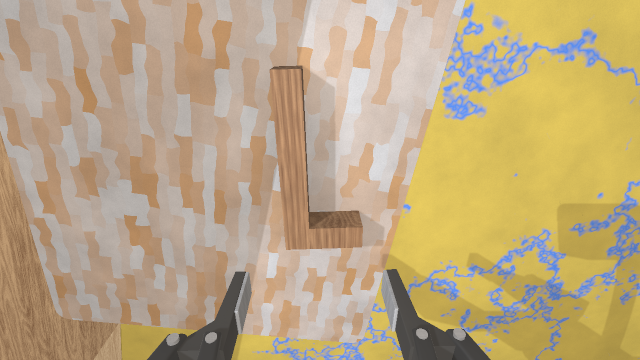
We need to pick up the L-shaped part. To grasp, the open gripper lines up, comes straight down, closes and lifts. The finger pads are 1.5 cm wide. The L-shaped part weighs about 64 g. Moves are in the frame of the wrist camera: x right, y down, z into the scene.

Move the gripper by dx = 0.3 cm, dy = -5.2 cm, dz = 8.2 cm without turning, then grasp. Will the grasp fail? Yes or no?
No

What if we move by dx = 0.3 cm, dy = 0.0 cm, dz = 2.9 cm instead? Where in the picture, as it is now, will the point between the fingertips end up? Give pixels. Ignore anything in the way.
(321, 264)

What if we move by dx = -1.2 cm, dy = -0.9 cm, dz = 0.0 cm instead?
(294, 265)

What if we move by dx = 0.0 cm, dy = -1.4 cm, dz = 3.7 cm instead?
(317, 241)

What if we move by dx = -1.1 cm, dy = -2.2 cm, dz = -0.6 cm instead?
(294, 241)

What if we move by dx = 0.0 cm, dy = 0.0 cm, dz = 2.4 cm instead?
(317, 268)

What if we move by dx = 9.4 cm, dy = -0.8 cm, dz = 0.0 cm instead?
(493, 265)

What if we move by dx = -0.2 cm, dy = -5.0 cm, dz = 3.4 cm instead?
(314, 186)
